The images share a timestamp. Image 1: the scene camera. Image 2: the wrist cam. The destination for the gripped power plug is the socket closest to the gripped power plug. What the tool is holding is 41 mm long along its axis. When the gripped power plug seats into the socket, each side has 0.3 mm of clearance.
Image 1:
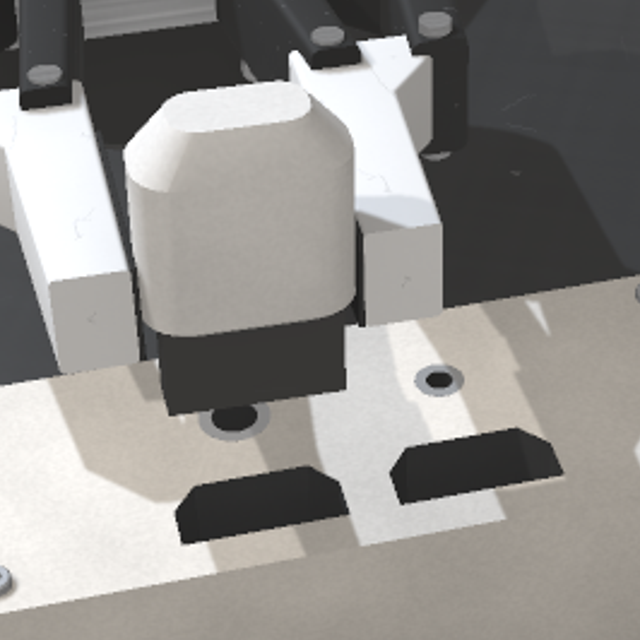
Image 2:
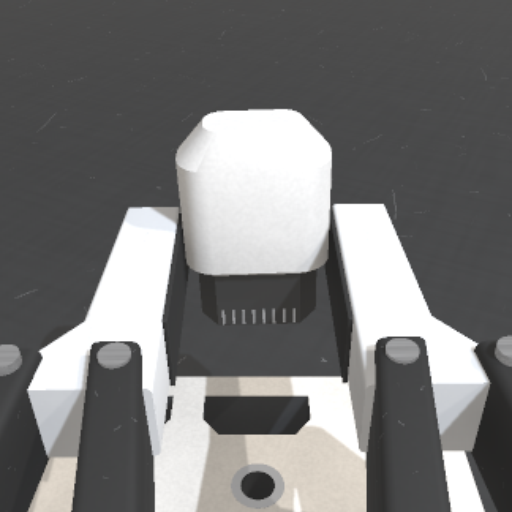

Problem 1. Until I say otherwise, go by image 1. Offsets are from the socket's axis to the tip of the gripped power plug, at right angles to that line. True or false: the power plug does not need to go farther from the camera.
False
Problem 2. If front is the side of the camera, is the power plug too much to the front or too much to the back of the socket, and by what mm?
Too much to the front, 4 mm.
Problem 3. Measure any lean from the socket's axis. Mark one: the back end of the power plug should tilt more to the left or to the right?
left
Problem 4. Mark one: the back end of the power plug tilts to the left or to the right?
right
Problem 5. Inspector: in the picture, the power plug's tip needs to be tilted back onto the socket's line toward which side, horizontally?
Right
